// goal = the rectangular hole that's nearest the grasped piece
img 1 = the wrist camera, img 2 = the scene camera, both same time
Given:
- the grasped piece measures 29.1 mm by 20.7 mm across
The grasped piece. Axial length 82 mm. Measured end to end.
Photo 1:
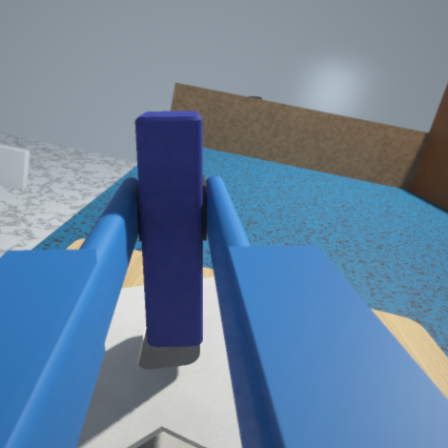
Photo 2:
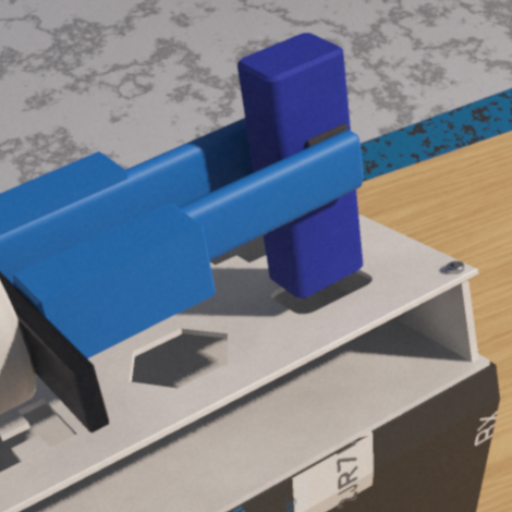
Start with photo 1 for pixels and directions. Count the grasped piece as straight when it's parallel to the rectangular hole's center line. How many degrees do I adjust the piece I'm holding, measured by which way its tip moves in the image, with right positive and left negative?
8°
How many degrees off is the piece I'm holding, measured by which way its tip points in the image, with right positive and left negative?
-8°
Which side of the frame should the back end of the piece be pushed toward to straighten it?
Left
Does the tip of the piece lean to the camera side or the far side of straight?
It leans to the far side, by 2°.
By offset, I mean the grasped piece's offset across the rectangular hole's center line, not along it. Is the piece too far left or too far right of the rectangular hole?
right
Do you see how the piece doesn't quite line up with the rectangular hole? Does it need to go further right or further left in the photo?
It needs to go further left.
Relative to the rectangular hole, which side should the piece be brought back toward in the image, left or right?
Left
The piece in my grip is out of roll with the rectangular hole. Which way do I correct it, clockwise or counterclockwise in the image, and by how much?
Clockwise, by 2°.
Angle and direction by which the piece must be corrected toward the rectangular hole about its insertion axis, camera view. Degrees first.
2° clockwise
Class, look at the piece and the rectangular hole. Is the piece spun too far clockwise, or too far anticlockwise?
anticlockwise
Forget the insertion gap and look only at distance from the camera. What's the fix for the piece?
Move it away from the camera.
